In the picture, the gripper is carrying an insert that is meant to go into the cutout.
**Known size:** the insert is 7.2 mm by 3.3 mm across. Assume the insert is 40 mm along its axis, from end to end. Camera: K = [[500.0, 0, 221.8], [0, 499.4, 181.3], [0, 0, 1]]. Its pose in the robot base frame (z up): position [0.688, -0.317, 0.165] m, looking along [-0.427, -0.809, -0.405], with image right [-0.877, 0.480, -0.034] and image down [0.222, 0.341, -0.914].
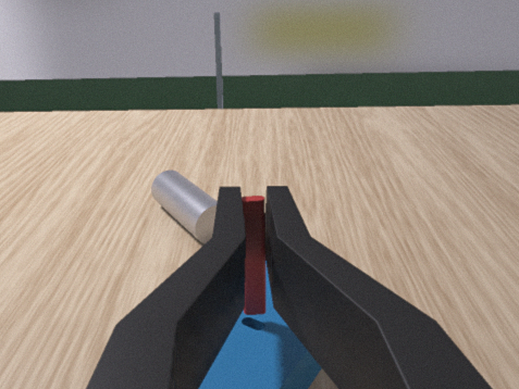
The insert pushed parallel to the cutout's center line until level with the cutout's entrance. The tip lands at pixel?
(255, 322)
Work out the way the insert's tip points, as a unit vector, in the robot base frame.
[-0.01, 0.00, -1.00]
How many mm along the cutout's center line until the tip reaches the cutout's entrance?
4 mm
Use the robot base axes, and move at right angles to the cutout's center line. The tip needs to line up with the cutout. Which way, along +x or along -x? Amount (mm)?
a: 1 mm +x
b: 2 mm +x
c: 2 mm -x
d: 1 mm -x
a
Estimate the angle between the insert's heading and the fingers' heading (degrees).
91
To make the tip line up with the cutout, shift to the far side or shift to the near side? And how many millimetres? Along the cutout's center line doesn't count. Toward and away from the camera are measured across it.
1 mm to the near side
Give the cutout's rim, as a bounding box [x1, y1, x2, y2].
[241, 317, 265, 330]
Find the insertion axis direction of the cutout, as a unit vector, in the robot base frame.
[0.00, 0.00, -1.00]
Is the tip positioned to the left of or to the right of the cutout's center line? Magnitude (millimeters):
1 mm right
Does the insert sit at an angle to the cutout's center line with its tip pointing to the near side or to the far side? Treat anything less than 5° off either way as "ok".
ok
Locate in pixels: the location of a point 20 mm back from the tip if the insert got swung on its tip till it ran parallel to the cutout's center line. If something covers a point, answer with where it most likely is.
(254, 258)
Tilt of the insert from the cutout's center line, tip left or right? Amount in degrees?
1° right
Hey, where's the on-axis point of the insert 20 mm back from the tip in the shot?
(253, 258)
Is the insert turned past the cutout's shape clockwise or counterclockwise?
counterclockwise
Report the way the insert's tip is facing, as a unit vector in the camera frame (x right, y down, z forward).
[0.04, 0.91, 0.41]
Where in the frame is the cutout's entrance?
(253, 323)
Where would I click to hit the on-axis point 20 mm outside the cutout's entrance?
(252, 270)
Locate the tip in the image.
(254, 311)
